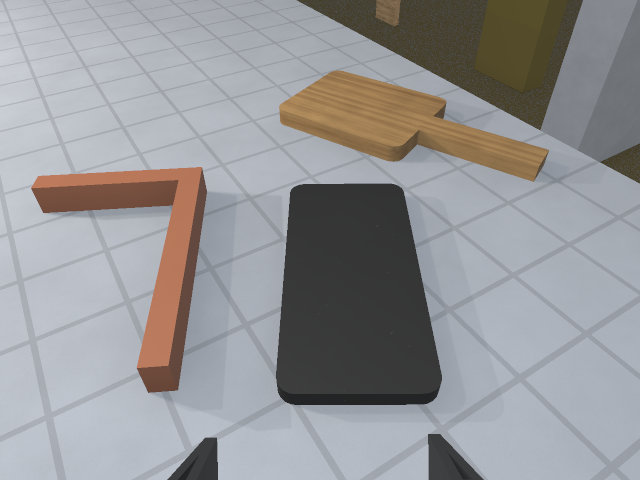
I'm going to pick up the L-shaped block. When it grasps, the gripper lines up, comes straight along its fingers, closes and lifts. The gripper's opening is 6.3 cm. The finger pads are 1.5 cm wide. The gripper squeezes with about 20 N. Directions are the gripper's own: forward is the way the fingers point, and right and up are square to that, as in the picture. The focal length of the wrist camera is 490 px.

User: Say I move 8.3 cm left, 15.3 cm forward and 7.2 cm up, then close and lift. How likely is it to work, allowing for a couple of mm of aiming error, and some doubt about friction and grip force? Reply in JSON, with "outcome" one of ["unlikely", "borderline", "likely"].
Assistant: {"outcome": "likely"}
